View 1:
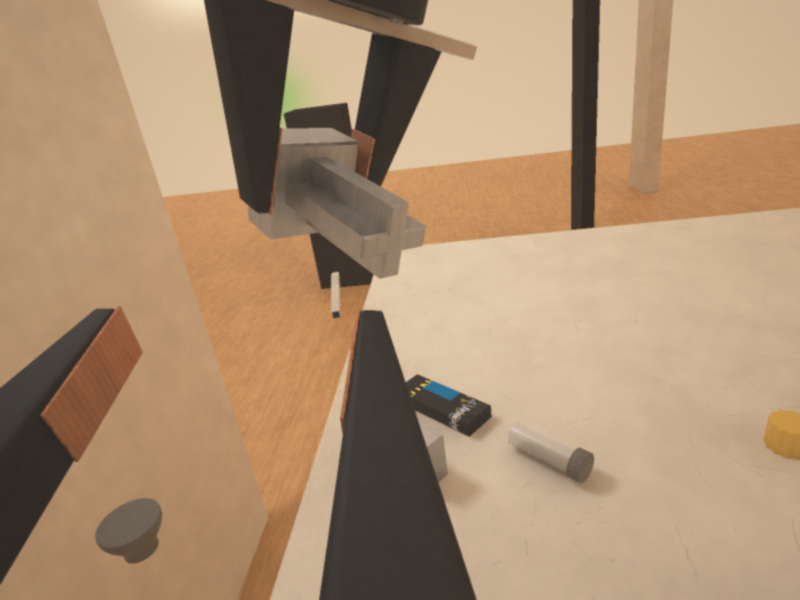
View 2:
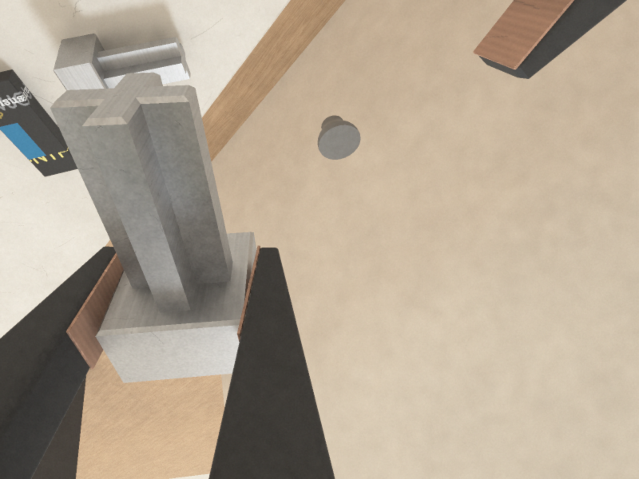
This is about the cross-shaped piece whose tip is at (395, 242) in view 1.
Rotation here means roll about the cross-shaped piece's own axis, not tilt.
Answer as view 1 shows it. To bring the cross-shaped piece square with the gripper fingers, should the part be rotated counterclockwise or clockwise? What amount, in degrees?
6.6 degrees clockwise

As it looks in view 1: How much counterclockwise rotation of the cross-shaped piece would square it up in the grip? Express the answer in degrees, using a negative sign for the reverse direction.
-6.6

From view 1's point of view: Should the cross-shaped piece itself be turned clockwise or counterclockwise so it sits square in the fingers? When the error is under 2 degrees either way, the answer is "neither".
clockwise

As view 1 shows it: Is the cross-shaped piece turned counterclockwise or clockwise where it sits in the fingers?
counterclockwise
